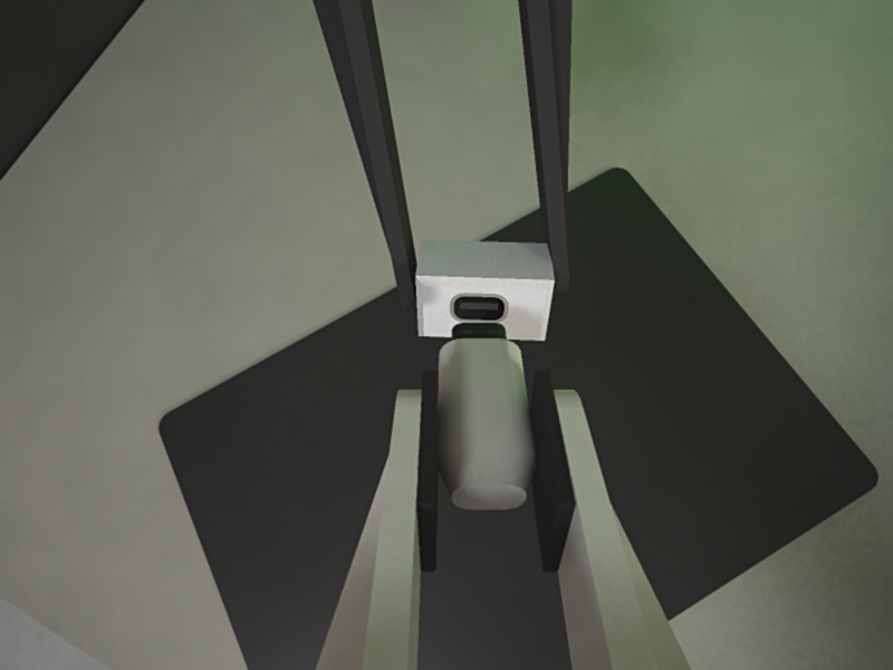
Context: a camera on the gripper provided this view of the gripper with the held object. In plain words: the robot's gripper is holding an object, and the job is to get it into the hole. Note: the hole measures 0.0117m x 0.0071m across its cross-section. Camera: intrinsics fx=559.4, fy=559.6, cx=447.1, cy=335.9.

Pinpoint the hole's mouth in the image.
[479, 308]
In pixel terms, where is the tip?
[478, 334]
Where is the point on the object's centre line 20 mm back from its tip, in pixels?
[483, 408]
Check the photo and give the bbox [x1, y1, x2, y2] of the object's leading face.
[451, 321, 505, 345]
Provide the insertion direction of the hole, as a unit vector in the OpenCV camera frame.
[0.06, -0.68, 0.73]
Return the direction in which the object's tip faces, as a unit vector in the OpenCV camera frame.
[0.00, -0.65, 0.76]
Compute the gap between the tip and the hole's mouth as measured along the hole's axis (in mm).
15.7 mm
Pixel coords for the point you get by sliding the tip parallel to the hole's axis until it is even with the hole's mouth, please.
[479, 286]
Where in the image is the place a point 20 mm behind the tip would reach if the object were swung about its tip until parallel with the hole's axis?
[476, 411]
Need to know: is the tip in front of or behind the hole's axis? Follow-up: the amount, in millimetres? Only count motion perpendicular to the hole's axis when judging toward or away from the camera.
in front, 6.5 mm
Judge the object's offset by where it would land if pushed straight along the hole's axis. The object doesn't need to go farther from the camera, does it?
Yes, it does.
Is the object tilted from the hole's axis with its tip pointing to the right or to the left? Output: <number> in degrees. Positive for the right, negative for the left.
-3.2
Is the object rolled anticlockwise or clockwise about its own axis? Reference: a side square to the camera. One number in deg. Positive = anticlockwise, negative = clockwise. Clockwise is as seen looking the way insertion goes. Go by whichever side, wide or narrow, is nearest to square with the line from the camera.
-4.9
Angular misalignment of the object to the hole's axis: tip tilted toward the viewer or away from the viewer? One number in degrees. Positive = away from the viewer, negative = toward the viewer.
2.3
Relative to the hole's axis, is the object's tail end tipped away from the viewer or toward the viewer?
toward
